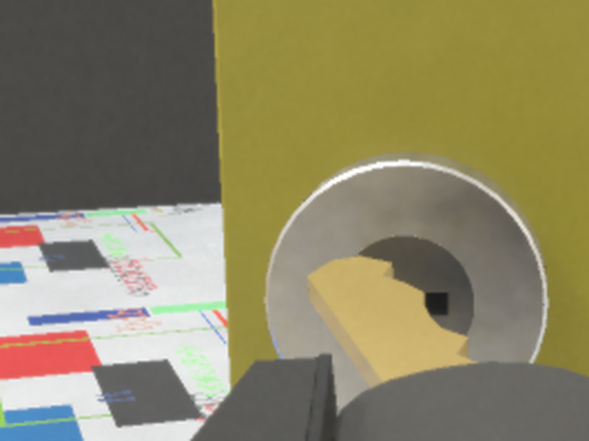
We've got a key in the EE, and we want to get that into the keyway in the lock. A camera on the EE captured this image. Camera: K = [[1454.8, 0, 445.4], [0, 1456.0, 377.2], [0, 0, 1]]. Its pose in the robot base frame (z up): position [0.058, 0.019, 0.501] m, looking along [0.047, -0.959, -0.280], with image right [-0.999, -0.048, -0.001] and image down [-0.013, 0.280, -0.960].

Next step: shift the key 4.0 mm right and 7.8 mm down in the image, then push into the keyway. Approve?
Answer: Not yet. Swing the key's rear end 21.5° left and 8.0° up in the image, pivoting on its tip. Turn it 3.3° clockwise, as seen from its rear end. Then make that move, and slide it straight in.

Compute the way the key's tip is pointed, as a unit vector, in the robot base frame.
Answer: [0.37, -0.92, 0.14]

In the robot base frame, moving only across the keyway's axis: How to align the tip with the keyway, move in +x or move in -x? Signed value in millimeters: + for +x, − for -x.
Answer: -4.0

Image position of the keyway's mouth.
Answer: (405, 303)

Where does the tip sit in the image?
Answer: (346, 269)

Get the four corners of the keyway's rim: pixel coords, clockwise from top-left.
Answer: (362, 291), (447, 292), (448, 315), (363, 314)

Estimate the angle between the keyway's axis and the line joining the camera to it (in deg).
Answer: 14.1°

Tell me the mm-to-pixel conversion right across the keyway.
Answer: 9.2

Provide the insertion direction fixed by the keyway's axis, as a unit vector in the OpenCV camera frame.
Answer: [0.05, -0.28, 0.96]

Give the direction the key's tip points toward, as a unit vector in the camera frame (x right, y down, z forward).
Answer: [-0.32, -0.40, 0.86]

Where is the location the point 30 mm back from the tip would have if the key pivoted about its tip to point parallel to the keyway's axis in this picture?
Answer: (300, 353)

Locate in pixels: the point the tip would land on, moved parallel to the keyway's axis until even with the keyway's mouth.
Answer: (367, 231)

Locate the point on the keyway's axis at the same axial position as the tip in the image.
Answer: (390, 350)
